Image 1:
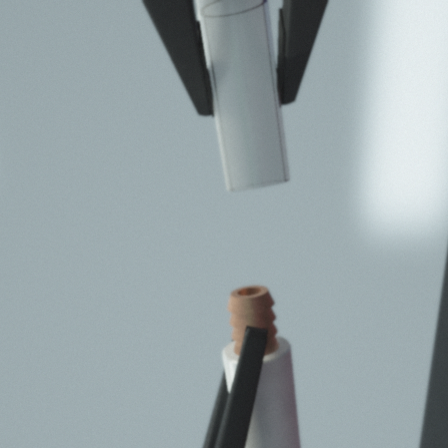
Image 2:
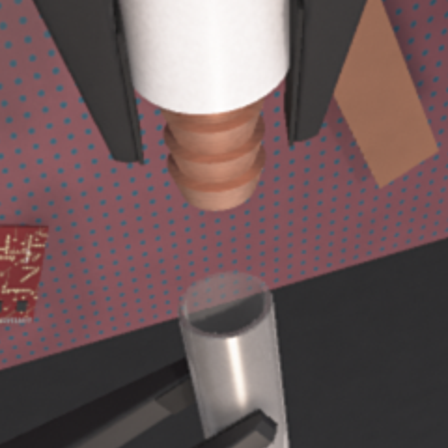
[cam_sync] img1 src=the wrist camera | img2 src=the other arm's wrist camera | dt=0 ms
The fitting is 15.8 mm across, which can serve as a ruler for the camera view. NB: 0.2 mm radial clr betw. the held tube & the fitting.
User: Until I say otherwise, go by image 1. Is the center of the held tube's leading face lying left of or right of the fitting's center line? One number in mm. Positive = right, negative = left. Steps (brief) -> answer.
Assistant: Leading end at [258, 185], fitting at [249, 291]
Gap along the axis ≈ 32.1 mm
Pushed straight on, it lands at [270, 288]
Its miss has a component of 21.3 px right
Scale that way ≈ 3.09 px/mm
Offset = 21.3 / 3.09 = 6.9 mm
Answer: 6.9
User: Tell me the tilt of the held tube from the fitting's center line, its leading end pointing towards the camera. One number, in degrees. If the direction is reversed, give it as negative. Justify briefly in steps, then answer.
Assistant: If it were straight, the held tube would be seen about 82° from end-on
It's seen about 86° from end-on
Its tail end leans 86 - 82 = 4° away from the camera, so its leading end points towards the camera
Answer: 4
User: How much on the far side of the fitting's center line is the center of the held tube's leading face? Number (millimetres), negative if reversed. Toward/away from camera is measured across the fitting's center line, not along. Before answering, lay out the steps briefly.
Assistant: Image 1: leading end at [258, 185], fitting at [249, 291]
Image 2: leading end at [224, 303], fitting at [218, 185]
Let g be the gap along the axis, d the offset away from image 1's camera, and s the offset to the right in image 1
s ≈ 6.9 mm
In image 1 it looks 30.4 mm out along the axis: 0.95 g + 0.32 d - 0.01 s = 30.4
In image 2 it looks -0.5 mm across the axis (right is positive): 1.0 d - 0.07 s = -0.5
Solving: g = 32.1 mm, d = 0.0 mm
Answer: 0.0
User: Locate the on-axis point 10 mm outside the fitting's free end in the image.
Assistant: [245, 261]
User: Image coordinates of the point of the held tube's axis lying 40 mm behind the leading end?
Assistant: [236, 29]
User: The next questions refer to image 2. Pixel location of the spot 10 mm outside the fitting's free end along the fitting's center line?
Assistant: [221, 235]
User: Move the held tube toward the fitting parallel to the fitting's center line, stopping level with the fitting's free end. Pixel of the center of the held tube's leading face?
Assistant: [213, 158]
